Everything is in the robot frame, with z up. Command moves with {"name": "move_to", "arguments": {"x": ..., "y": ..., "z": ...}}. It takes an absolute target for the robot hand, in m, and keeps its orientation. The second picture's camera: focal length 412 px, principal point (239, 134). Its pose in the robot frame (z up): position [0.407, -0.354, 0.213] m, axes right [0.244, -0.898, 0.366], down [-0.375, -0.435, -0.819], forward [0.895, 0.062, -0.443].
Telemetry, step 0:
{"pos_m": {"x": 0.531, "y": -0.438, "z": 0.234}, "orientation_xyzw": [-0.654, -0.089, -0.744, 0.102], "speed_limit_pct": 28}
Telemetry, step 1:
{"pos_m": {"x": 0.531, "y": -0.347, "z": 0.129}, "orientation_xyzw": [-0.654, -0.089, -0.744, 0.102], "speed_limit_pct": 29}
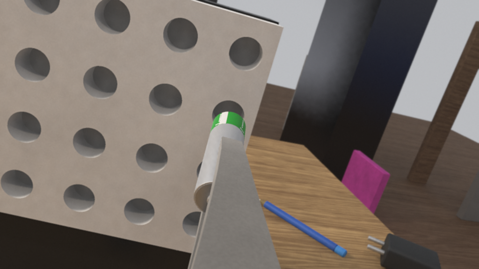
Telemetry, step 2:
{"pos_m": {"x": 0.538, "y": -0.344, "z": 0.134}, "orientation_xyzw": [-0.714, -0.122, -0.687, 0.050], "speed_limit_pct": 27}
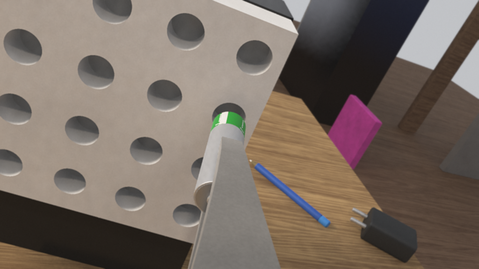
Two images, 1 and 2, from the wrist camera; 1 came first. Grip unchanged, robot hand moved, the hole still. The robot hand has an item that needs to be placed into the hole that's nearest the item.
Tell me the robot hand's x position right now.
0.538
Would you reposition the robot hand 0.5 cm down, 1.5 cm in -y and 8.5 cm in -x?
{"name": "move_to", "arguments": {"x": 0.453, "y": -0.359, "z": 0.129}}
